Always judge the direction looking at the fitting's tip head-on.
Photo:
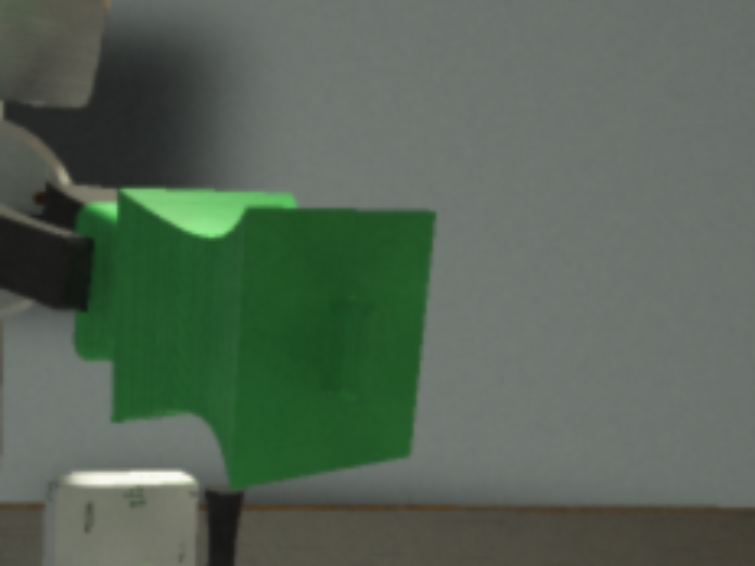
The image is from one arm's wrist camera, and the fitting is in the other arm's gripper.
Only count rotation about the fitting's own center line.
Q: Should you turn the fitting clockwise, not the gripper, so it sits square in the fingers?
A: yes
